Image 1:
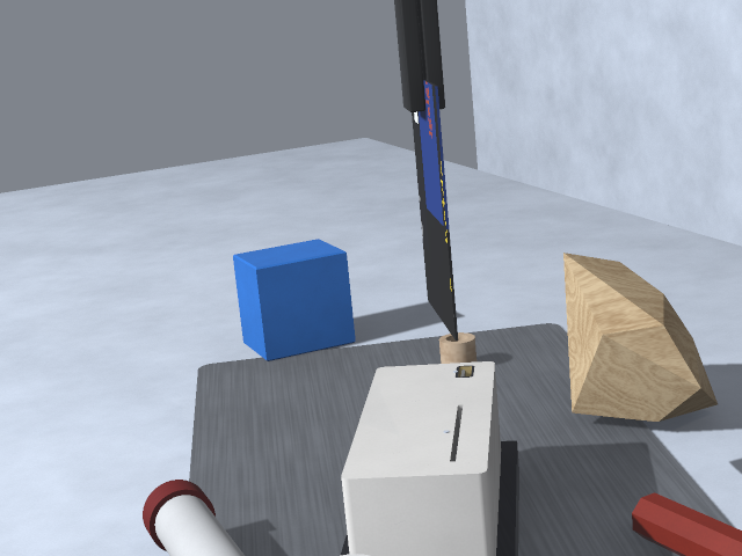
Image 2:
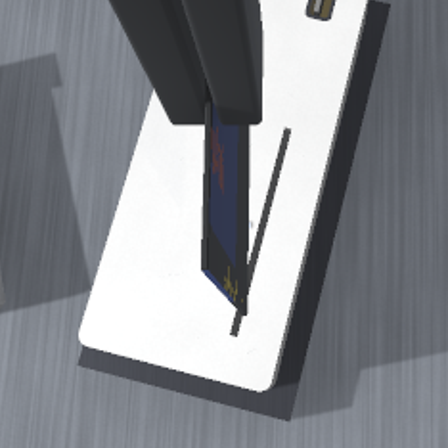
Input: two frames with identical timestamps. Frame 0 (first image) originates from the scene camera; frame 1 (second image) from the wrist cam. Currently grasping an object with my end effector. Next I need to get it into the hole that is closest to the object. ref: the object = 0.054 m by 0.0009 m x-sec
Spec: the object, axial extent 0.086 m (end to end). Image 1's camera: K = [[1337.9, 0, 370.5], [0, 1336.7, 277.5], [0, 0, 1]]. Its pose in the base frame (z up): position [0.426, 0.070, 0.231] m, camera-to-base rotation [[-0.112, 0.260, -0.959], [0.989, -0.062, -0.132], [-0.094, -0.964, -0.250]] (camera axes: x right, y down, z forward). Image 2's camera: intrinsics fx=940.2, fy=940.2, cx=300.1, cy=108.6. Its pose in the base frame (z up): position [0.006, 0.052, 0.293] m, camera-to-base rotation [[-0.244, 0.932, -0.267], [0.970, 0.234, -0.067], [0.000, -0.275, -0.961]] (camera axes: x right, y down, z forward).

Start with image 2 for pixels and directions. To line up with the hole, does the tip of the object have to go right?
yes
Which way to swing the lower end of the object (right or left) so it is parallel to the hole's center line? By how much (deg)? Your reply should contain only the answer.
0.0°
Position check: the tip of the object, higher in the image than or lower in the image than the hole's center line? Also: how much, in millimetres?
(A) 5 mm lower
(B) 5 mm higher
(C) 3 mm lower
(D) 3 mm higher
D
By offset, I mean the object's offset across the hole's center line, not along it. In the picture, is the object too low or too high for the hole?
It's too high in the picture.
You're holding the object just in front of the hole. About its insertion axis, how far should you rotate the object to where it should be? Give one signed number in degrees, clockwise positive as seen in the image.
+14.1°
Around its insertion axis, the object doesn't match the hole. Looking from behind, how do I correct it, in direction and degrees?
Clockwise by 14.1°
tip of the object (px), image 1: [442, 319]
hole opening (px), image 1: [456, 431]
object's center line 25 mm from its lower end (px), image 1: [436, 251]
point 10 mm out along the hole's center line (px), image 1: [454, 405]
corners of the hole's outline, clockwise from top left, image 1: [457, 405], [462, 405], [455, 460], [449, 461]
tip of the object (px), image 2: [247, 187]
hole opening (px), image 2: [261, 228]
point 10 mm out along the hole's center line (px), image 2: [260, 222]
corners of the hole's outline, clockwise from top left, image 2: [284, 128], [291, 130], [237, 335], [229, 333]
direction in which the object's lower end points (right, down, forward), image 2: [0.00, 0.28, 0.96]
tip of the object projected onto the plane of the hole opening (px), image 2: [256, 219]
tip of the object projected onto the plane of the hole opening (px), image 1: [451, 429]
